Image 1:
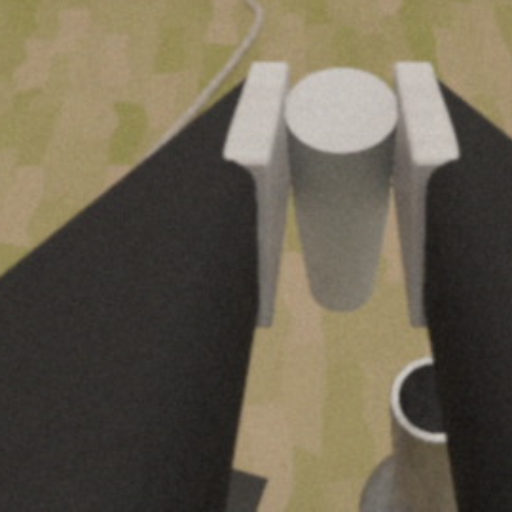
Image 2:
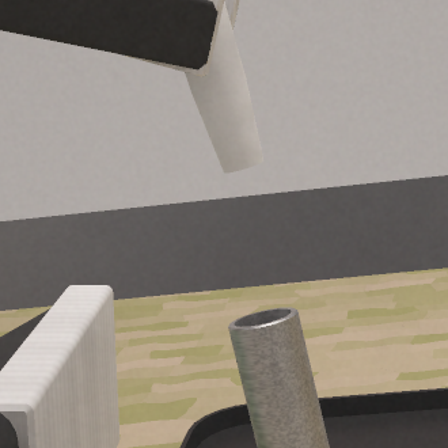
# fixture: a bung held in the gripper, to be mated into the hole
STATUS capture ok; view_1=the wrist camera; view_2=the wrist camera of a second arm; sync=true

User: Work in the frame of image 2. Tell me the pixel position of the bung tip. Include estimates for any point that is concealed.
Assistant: [243, 166]
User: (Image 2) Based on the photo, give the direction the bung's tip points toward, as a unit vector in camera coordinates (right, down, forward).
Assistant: [0.28, 0.93, 0.23]
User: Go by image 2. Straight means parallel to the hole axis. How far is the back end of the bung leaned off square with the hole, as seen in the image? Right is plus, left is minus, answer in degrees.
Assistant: -4°
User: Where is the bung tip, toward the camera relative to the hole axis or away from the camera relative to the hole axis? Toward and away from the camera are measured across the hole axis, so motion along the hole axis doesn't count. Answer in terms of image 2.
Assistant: Away
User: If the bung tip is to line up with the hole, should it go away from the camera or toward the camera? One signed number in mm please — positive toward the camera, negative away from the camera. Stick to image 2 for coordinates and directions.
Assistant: 16
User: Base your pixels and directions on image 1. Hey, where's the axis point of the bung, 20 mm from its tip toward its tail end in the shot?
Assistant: [341, 214]
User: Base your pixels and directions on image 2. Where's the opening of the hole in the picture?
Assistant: [262, 317]
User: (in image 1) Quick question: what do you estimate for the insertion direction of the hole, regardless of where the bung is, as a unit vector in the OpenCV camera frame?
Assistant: [0.06, 0.75, 0.66]
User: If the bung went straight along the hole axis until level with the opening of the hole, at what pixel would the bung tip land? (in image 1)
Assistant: [352, 398]
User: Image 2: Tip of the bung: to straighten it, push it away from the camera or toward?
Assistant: Toward
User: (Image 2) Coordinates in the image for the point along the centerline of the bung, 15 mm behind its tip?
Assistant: [227, 112]
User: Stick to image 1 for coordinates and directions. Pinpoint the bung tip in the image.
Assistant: [341, 283]
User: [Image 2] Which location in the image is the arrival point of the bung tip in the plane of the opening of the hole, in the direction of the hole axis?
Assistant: [275, 302]
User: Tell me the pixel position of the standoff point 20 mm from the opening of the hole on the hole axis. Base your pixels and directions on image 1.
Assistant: [437, 341]
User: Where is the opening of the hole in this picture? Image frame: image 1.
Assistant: [436, 397]
